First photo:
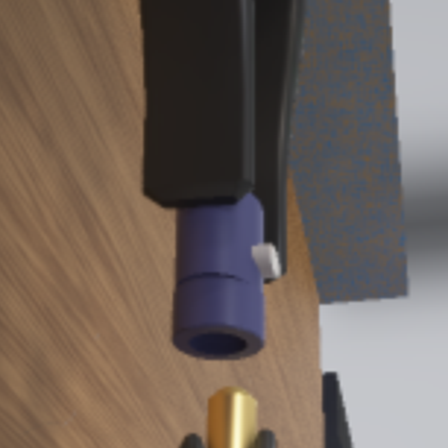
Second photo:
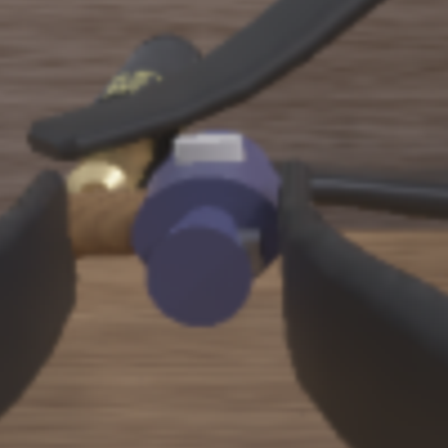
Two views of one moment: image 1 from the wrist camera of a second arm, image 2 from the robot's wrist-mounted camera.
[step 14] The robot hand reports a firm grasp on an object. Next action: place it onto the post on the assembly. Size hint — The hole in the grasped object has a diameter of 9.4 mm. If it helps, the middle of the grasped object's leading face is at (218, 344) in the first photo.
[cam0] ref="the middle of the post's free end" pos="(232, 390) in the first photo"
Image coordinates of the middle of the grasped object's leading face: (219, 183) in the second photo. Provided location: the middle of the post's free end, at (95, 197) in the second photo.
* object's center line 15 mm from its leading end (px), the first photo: (219, 259)
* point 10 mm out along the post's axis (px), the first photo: (234, 338)
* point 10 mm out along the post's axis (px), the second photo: (84, 215)
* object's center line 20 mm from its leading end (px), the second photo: (210, 225)
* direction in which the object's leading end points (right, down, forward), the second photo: [-0.08, -0.27, 0.96]
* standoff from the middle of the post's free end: 0.002 m
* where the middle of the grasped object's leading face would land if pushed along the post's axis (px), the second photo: (219, 180)
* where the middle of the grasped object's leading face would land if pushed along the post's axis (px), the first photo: (218, 356)
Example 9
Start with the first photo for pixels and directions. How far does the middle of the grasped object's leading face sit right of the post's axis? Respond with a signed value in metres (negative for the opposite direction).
-0.003
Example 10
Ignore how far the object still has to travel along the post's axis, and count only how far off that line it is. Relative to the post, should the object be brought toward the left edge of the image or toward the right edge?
It should be brought toward the right edge.
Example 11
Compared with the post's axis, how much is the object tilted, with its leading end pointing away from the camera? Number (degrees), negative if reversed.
-0.7
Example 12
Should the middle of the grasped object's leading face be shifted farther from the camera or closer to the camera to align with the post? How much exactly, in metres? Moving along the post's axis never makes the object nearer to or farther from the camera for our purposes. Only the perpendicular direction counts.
0.017 m farther
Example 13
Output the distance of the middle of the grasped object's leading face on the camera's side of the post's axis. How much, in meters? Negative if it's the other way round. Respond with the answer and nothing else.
0.017
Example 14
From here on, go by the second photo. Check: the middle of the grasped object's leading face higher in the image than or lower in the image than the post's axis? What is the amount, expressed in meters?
0.002 m higher
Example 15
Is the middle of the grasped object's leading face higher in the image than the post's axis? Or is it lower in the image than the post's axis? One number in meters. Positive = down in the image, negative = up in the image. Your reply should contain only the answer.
-0.002
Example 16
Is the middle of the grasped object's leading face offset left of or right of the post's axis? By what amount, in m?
0.017 m right
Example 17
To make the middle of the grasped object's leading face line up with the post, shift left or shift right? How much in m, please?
0.017 m left
